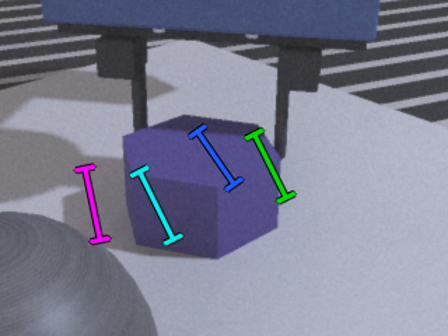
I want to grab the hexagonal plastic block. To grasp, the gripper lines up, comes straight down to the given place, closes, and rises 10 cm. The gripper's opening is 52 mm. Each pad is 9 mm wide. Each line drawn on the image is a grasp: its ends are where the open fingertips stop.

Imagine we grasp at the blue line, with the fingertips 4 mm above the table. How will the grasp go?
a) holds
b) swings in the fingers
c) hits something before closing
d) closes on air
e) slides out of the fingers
c
